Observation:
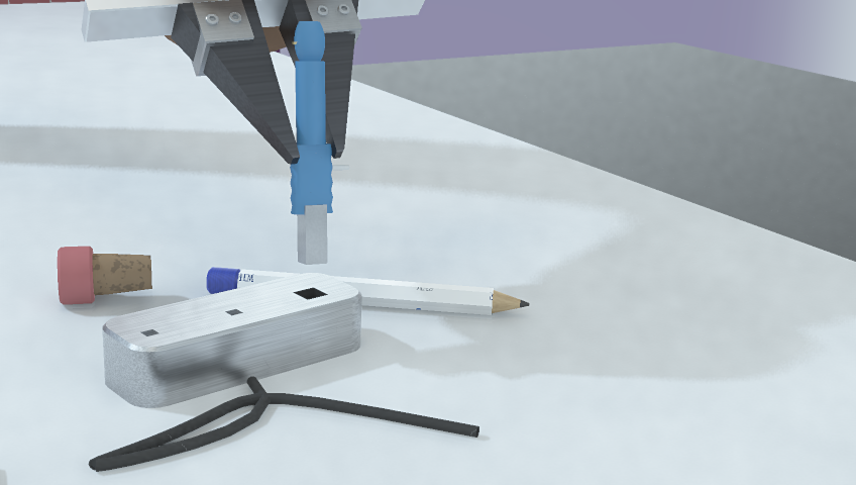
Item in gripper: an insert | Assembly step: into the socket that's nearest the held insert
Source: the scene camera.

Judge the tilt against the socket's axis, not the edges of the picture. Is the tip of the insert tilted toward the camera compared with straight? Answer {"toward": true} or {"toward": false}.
{"toward": true}

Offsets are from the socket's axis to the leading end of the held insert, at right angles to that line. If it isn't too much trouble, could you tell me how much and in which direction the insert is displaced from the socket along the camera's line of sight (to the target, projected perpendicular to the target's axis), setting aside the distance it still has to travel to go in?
2.6 mm toward the camera

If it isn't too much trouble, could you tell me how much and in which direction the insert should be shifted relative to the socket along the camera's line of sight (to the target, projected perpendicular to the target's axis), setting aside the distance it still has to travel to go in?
2.6 mm away from the camera

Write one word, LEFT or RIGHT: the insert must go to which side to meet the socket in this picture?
LEFT

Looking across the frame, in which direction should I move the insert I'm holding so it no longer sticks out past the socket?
To the left.

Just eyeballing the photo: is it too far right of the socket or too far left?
It's too far right.
